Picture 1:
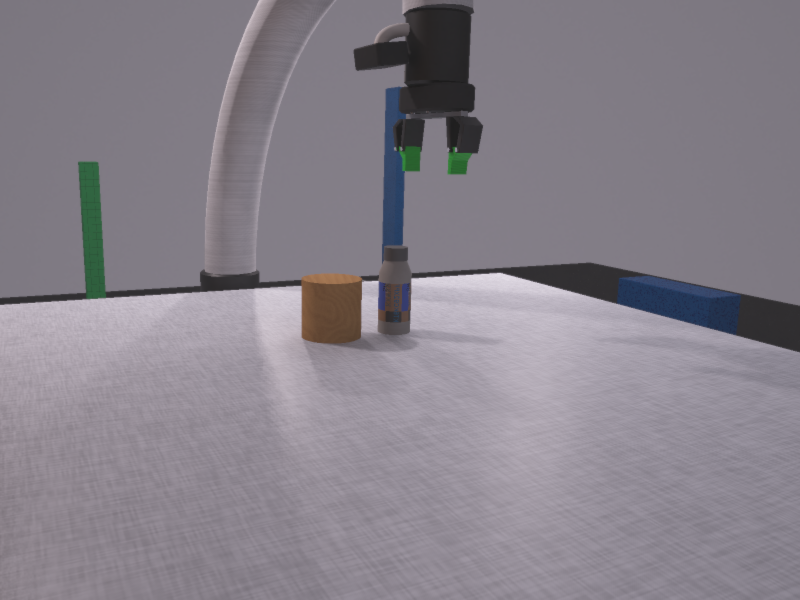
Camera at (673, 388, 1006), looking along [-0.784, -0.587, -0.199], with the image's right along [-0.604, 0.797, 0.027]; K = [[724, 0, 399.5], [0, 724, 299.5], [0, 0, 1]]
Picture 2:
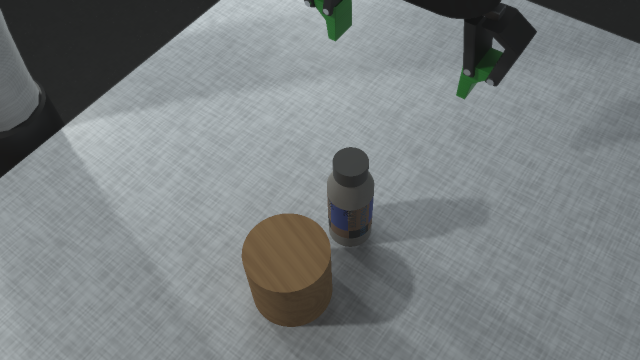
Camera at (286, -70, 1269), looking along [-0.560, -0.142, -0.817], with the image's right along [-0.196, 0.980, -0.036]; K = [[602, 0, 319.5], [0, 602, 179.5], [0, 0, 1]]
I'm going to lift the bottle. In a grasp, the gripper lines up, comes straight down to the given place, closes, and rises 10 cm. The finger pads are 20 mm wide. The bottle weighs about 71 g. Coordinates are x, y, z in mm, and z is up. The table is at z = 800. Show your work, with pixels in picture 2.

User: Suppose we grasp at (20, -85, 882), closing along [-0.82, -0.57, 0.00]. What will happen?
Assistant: Open fingertips: (360, 145) and (415, 234)
Their height above the table: 82 mm
Way in: clear.
The fingers overlap it by 18 mm from their tips.
They only catch its edge, so the first finger pushes it aside.
Answer: A finger catches its edge, and pushes it aside.
